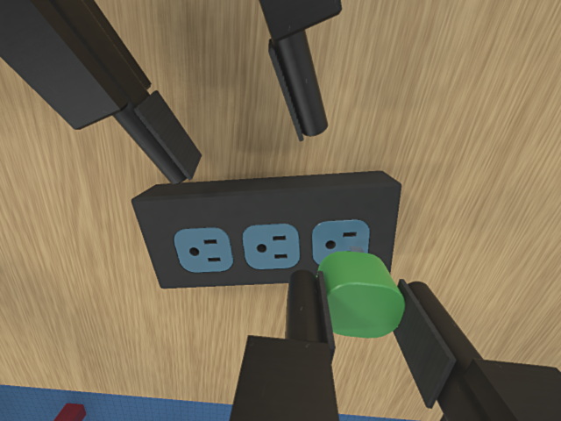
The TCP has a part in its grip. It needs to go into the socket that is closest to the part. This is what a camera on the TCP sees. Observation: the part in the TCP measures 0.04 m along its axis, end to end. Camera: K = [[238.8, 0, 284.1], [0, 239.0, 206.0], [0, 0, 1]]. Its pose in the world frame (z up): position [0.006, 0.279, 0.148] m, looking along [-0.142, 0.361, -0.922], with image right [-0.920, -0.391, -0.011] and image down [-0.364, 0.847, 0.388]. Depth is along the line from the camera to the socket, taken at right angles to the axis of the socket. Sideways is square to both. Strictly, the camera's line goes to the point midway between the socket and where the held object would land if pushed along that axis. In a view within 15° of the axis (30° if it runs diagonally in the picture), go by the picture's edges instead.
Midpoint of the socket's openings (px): (340, 244)
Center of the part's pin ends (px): (343, 256)
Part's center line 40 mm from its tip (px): (362, 311)
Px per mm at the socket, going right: 1.7
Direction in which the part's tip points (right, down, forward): [0.05, -0.36, 0.93]
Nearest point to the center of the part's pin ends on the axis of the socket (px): (344, 253)
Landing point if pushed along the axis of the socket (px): (340, 246)
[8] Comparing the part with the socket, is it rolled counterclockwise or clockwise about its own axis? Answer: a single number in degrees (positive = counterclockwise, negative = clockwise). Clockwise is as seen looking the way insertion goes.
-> -9
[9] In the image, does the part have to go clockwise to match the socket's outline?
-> No.
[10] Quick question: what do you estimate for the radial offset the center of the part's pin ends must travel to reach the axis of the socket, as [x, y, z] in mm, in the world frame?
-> [0.7, -1.5, 0.0]
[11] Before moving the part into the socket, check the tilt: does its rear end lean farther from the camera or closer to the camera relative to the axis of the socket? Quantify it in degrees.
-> Closer, 2°
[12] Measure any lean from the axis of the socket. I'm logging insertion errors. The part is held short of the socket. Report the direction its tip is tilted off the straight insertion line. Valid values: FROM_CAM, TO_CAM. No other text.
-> FROM_CAM
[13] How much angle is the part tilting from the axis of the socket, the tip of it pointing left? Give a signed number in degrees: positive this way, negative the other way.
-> -1
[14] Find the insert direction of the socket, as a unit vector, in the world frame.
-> [0.00, 0.00, -1.00]
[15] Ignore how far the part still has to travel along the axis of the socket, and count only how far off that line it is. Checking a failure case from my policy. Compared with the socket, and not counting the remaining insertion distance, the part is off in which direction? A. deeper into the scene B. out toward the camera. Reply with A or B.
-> A
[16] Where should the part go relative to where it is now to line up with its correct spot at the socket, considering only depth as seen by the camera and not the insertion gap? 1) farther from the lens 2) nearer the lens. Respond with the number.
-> 2
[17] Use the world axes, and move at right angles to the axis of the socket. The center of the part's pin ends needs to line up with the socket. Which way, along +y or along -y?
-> -y
